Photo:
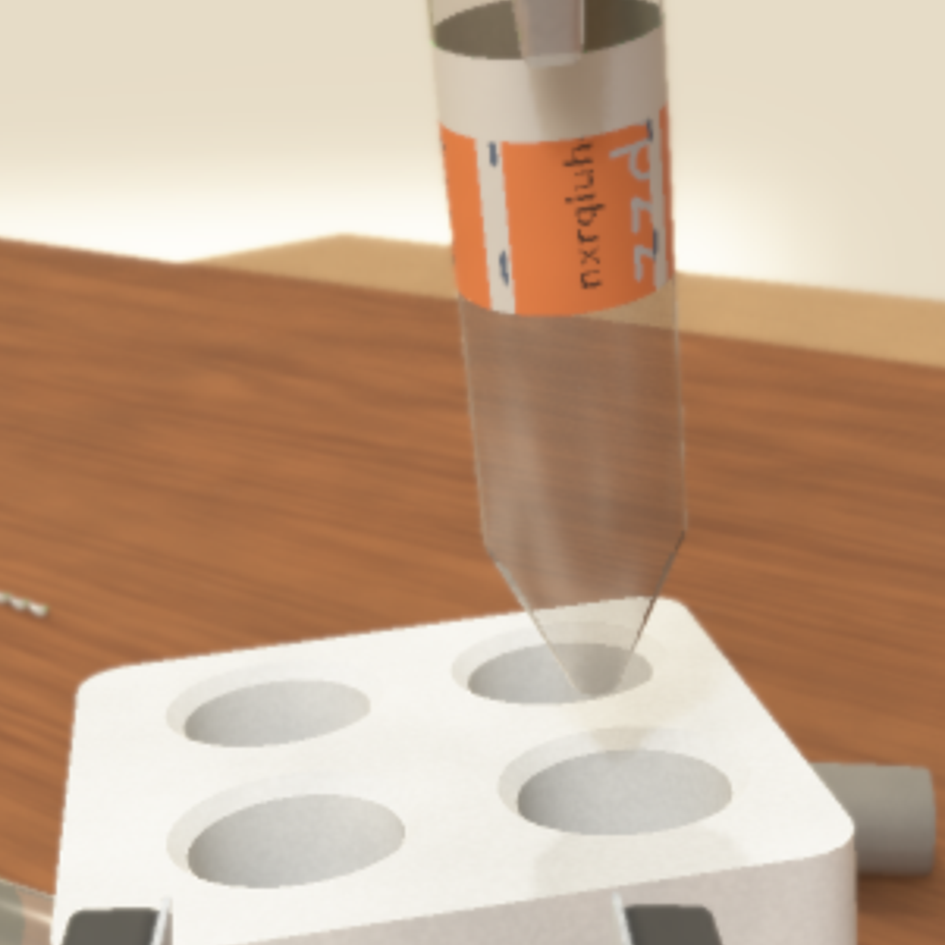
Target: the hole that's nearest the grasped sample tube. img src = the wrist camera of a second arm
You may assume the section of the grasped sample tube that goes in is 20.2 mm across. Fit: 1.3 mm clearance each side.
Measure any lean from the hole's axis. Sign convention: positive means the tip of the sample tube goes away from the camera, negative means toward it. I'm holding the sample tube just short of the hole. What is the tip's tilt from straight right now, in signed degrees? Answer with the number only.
12
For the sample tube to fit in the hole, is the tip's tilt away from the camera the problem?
Yes
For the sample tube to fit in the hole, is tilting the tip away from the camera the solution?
No
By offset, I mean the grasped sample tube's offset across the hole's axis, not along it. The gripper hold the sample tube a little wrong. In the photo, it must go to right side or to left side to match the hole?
Right side
